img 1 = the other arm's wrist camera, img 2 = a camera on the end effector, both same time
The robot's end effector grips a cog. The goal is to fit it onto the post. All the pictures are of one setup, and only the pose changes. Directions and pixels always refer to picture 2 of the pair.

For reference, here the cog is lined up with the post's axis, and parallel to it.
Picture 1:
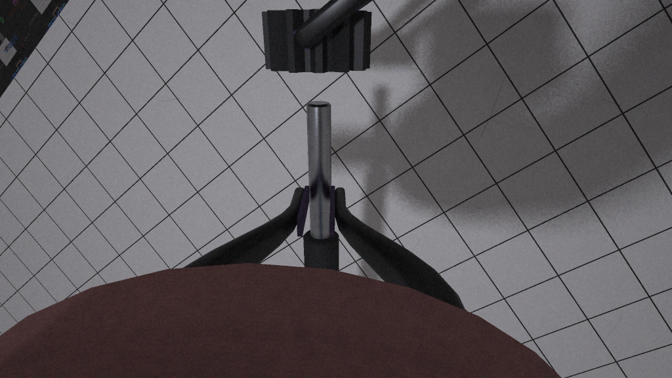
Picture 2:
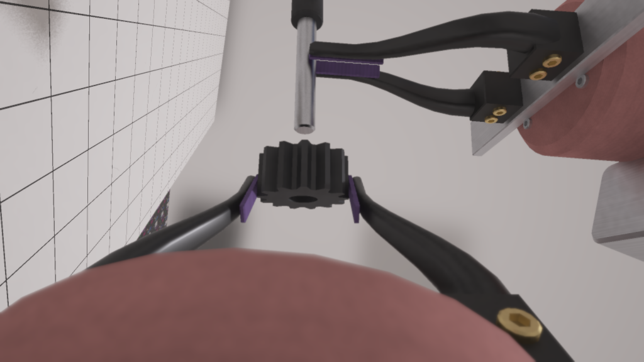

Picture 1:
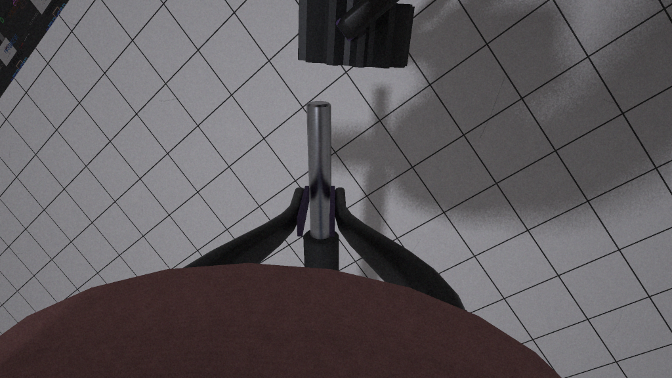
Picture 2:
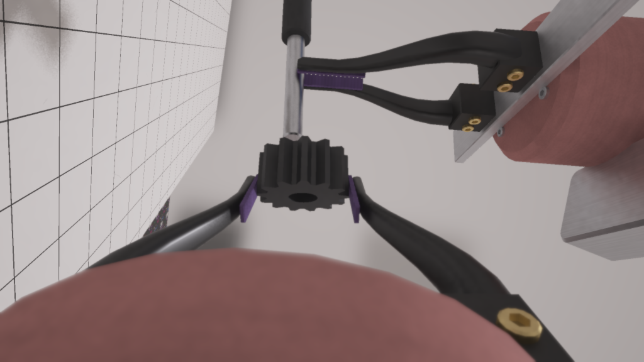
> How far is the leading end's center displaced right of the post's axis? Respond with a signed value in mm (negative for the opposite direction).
+4.8

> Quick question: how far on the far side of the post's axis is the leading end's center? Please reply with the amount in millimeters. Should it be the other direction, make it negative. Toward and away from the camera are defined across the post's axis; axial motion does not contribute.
-11.3

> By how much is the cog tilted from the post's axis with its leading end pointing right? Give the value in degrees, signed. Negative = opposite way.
0

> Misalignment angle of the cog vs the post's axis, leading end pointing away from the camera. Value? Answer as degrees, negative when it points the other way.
+3
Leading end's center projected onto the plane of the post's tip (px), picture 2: [304, 126]

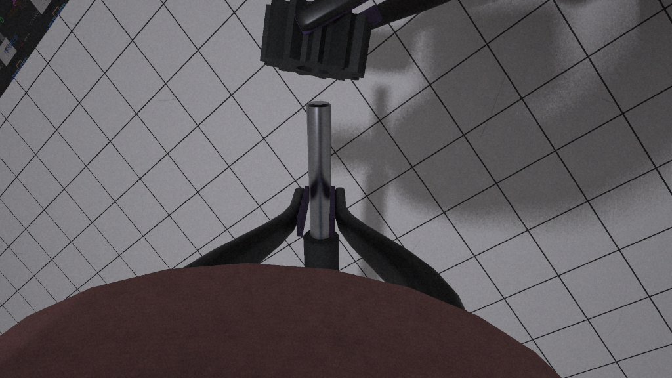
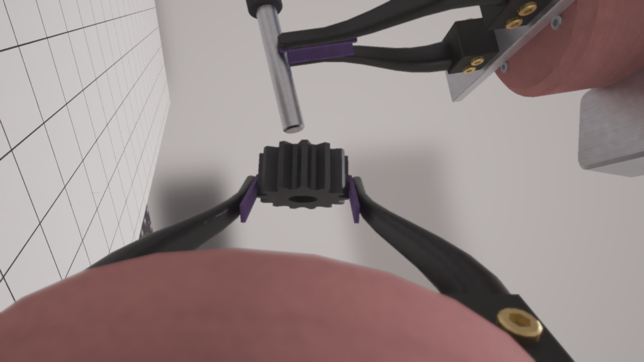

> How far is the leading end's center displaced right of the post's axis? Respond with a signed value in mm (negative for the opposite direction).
+1.1

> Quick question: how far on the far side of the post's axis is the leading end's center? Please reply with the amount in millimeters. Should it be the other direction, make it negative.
+1.8

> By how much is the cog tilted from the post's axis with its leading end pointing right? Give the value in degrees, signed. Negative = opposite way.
+14

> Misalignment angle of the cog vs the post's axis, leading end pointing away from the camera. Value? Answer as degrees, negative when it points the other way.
+9
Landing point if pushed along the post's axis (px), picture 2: [297, 131]

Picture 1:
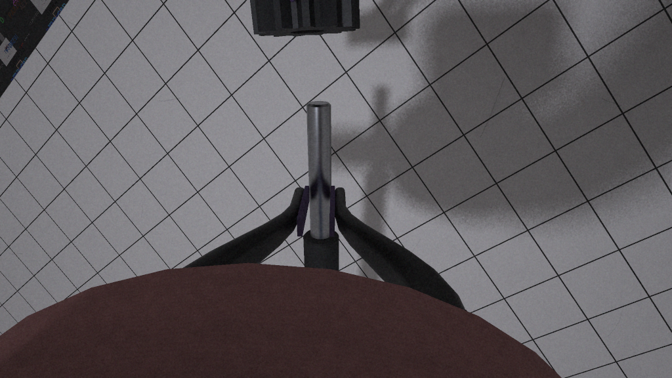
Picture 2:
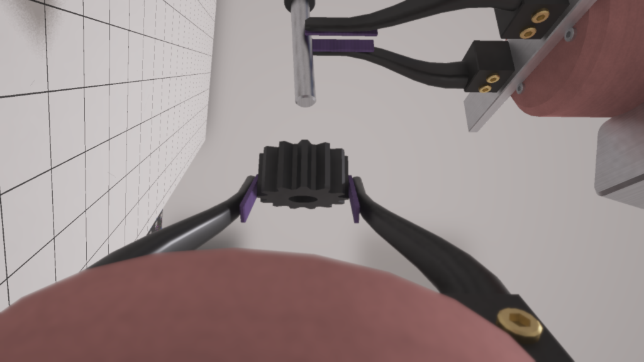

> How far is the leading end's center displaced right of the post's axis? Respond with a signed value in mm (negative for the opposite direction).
-1.9

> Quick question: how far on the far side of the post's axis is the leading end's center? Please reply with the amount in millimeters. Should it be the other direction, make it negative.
+3.3

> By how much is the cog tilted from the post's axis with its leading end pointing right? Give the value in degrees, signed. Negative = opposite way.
+4

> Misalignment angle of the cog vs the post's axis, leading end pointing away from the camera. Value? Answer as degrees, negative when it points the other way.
-3
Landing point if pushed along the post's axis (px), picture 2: [301, 107]

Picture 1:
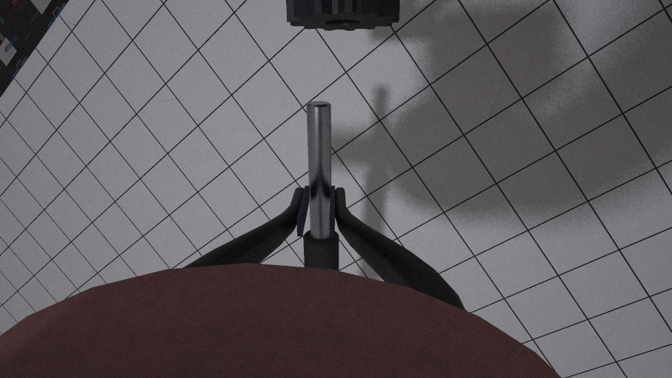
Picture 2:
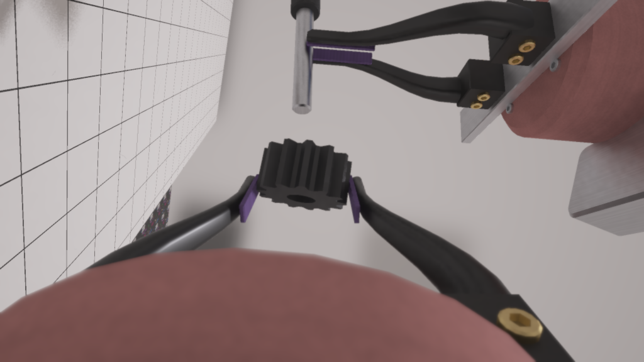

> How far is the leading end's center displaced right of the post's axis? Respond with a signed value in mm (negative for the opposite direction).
+3.1

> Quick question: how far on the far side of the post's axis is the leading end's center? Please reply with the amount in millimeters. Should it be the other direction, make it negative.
-8.1

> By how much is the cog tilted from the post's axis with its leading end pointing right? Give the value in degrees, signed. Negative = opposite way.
+7

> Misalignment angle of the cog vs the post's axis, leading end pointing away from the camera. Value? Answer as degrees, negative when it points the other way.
-1
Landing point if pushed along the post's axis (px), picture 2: [309, 100]

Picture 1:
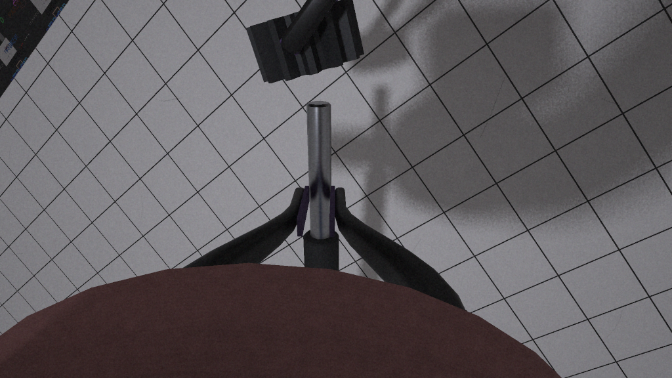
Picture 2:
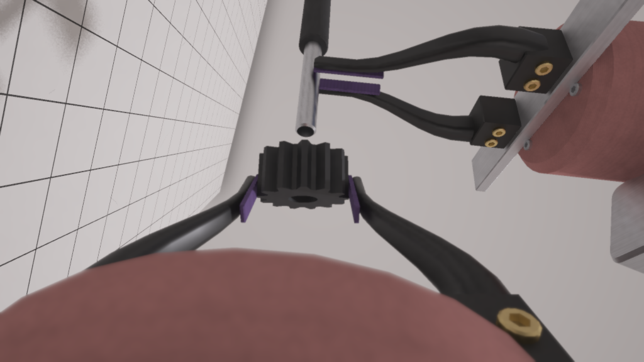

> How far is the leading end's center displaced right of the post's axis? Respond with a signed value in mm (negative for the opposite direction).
+0.3

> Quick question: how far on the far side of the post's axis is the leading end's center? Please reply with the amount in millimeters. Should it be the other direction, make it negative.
+1.4

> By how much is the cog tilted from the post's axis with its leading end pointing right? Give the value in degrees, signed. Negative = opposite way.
-4

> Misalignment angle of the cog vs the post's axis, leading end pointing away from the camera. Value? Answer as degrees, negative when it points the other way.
-14
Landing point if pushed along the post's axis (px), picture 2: [306, 134]
